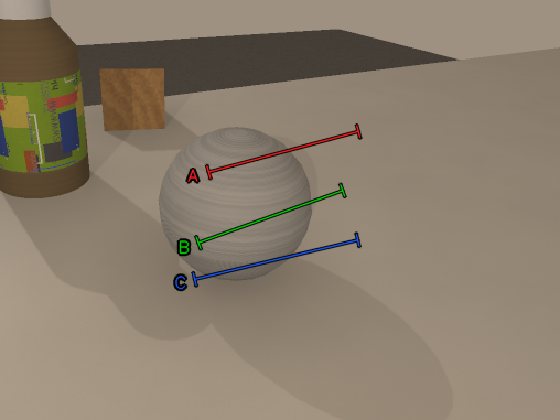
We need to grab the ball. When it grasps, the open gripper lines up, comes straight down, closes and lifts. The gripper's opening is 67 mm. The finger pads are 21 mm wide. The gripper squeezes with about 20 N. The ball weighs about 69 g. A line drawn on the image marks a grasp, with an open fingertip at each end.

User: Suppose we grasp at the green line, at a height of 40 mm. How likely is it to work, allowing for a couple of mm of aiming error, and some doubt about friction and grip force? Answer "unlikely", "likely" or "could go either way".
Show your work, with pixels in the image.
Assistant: Open fingertips: (198, 242) and (342, 190)
Way in: clear.
The fingers overlap it by 15 mm from their tips.
They meet a corner or a slope.
That's too steep for friction to hold.
Answer: unlikely
